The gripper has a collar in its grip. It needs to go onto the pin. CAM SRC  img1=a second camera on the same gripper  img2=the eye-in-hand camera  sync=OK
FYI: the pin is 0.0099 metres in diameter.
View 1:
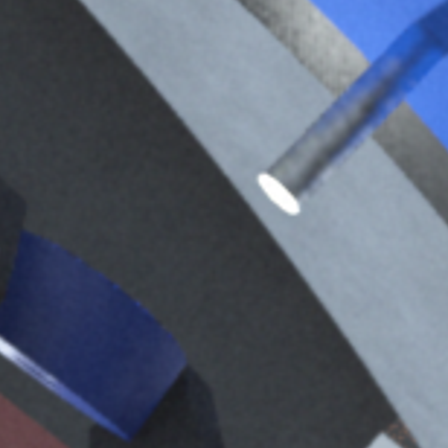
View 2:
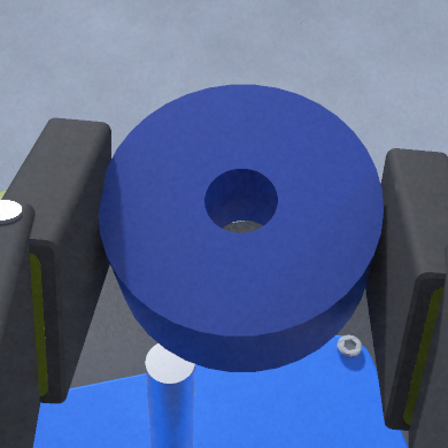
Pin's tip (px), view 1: [278, 194]
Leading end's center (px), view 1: [92, 297]
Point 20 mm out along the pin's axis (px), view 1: [207, 266]
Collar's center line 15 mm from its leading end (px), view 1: [42, 363]
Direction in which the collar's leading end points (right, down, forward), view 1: [0.59, -0.80, 0.14]
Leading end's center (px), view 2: [244, 249]
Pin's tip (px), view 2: [170, 361]
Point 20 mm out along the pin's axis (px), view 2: [169, 304]
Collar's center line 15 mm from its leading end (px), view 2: [241, 206]
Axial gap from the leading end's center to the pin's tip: 39.5 mm
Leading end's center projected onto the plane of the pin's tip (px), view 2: [232, 371]
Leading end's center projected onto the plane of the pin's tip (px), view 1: [242, 146]

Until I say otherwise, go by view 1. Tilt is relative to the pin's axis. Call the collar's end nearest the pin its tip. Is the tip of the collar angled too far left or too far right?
Too far left

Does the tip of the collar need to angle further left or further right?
Further right

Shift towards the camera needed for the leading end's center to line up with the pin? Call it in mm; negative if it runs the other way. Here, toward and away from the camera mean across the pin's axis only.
-6.0

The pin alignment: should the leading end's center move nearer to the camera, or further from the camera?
Further

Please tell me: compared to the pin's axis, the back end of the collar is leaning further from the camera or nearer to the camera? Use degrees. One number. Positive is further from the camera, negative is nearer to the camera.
-11

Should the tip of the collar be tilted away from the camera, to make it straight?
No

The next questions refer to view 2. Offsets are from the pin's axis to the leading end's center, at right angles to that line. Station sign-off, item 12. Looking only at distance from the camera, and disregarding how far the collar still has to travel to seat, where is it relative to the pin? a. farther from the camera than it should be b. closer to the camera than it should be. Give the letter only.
b

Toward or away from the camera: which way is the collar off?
Toward the camera
